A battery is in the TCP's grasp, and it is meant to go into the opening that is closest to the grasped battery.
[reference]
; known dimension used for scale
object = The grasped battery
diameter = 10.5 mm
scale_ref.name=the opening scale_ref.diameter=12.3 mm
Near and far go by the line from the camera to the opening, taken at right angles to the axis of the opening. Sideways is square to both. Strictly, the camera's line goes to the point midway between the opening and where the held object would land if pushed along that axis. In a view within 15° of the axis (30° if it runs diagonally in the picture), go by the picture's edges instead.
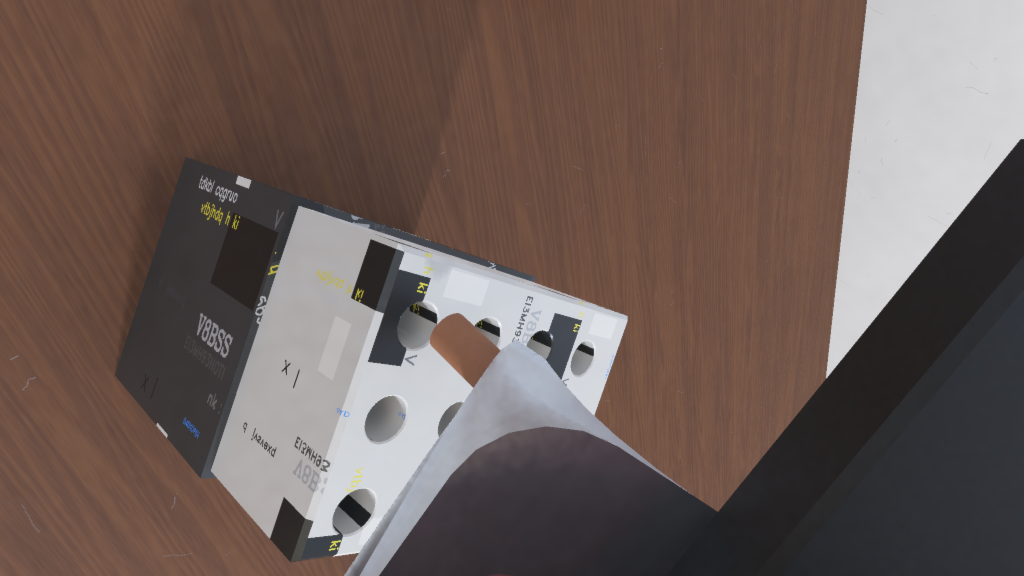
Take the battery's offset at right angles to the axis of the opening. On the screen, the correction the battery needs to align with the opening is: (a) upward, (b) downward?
(b) downward

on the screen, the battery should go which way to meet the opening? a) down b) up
a

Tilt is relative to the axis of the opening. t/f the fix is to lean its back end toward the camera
true

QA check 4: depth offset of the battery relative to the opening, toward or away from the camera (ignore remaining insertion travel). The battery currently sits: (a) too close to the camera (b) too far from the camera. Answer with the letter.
b

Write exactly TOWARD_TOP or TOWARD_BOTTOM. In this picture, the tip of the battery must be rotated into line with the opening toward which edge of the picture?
TOWARD_BOTTOM

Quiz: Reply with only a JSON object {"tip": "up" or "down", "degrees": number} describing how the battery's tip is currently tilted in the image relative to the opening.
{"tip": "up", "degrees": 15}

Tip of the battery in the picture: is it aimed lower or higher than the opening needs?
higher
